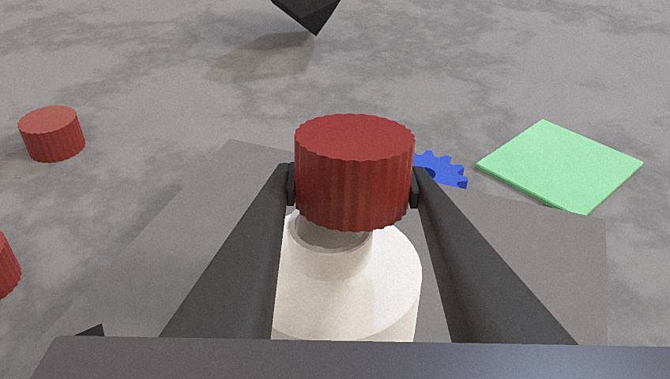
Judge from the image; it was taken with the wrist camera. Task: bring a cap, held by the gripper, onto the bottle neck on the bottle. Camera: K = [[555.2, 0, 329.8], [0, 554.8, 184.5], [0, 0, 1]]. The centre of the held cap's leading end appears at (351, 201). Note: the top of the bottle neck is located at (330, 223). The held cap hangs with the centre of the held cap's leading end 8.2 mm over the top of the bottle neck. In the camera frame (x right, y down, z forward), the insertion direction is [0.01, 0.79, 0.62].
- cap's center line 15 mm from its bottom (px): (354, 145)
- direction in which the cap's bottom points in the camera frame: [-0.03, 0.88, 0.47]
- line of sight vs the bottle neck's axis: 48°
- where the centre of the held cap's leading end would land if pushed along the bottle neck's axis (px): (350, 226)
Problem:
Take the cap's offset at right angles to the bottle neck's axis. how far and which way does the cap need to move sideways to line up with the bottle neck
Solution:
5 mm left
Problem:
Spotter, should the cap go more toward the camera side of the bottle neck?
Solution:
No
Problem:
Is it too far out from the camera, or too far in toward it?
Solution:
Too far in toward the camera, 1 mm.
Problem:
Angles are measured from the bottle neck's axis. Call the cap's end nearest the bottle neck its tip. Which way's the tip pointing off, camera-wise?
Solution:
Toward the camera.
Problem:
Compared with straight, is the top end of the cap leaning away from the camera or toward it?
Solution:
Away
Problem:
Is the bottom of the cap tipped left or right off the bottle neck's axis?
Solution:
left
